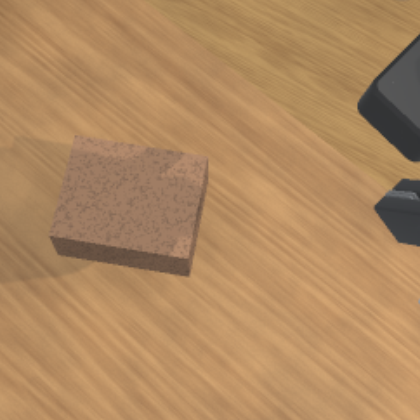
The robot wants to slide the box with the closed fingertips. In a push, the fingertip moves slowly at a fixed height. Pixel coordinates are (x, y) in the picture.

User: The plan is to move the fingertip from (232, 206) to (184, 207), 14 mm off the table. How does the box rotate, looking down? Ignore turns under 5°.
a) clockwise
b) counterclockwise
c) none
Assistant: c
